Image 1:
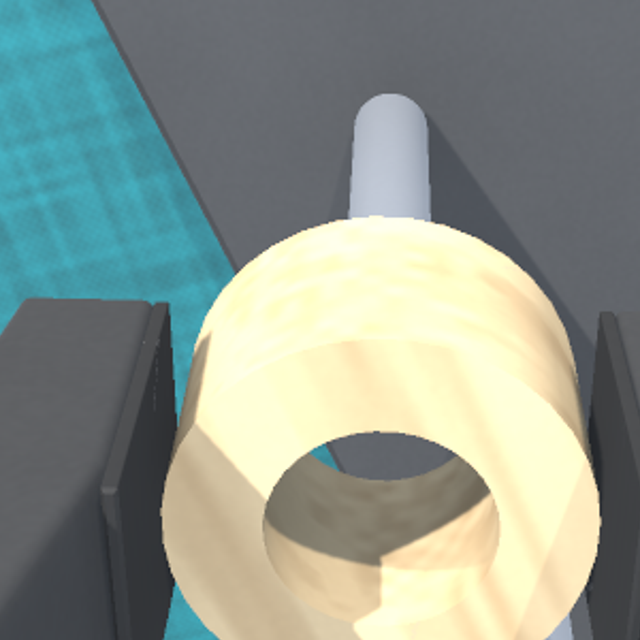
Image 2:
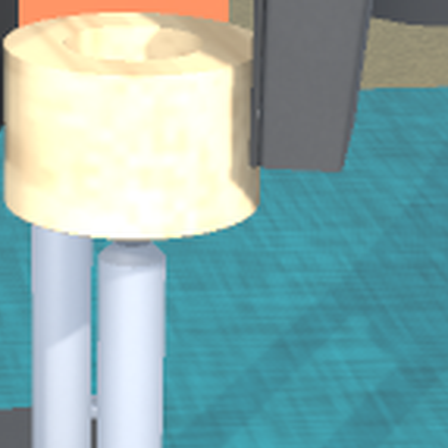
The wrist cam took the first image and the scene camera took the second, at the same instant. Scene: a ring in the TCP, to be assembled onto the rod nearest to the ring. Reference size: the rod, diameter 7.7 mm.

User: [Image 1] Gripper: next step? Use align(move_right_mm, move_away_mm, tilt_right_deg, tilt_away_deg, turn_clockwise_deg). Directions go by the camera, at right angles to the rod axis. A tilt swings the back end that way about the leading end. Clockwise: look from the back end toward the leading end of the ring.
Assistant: align(0.2, 2.6, 0, 0, 0)
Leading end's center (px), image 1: (384, 393)
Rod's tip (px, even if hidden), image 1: (387, 385)
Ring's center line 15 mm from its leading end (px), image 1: (382, 507)
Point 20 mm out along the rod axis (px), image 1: (385, 533)
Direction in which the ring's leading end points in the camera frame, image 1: [-0.02, -0.58, 0.82]
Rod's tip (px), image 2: (132, 241)
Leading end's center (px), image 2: (131, 200)
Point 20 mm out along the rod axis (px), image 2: (134, 69)
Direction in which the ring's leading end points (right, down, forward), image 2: [0.00, 0.92, 0.40]
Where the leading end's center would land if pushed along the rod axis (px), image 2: (131, 248)
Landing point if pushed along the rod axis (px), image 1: (384, 356)
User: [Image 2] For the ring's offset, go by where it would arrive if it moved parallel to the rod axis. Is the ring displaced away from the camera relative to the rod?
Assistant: No
